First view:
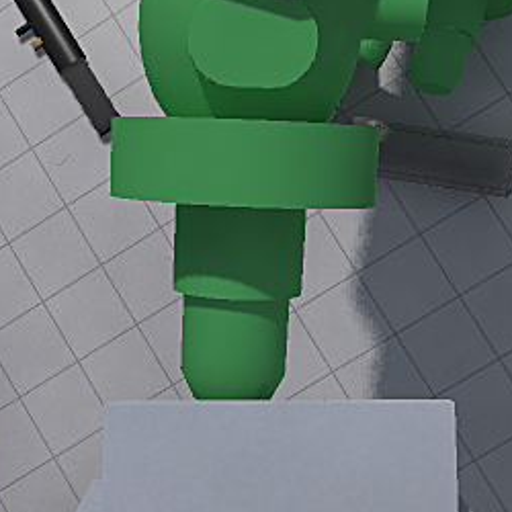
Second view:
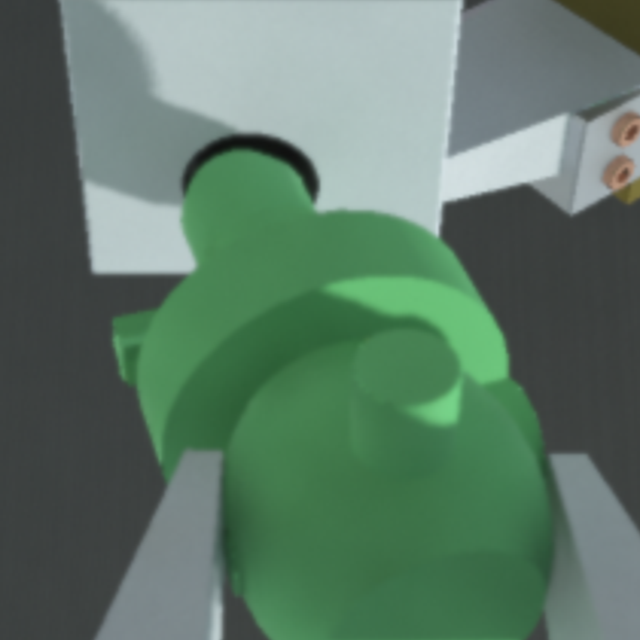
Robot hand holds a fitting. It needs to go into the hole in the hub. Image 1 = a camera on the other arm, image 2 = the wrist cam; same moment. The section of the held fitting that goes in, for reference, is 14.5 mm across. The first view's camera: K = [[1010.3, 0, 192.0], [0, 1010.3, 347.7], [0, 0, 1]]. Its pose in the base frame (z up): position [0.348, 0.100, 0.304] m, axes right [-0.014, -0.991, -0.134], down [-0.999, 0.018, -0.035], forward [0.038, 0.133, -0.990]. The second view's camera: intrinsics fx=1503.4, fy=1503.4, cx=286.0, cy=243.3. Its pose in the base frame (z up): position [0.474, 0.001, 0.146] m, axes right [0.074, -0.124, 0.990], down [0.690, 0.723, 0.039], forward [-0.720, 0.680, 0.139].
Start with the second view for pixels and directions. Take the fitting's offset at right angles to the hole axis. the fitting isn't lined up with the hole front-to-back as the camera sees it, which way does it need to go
back, away from the camera

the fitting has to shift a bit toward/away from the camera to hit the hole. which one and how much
away, 1.1 mm

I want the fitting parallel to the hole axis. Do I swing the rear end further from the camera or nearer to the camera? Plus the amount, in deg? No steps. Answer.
further, 4 deg

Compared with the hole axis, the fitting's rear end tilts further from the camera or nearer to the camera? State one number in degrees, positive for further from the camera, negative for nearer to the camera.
-4

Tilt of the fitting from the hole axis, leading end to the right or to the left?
left

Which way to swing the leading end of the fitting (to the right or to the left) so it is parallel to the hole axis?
right

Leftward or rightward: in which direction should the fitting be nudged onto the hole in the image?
Rightward
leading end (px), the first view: (231, 397)
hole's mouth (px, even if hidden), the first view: (223, 409)
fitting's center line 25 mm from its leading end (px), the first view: (240, 216)
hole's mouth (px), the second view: (250, 186)
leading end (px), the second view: (233, 189)
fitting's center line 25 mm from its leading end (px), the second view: (300, 334)
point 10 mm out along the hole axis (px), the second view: (249, 245)
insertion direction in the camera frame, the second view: [0.00, -0.69, 0.73]
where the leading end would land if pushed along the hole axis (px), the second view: (234, 179)
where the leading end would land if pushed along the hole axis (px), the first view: (231, 409)

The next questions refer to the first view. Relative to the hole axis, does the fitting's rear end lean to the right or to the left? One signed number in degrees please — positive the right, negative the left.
3

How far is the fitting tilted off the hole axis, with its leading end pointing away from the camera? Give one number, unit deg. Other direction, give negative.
17

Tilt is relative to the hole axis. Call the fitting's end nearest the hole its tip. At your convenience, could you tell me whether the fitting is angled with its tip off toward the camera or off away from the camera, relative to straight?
Away
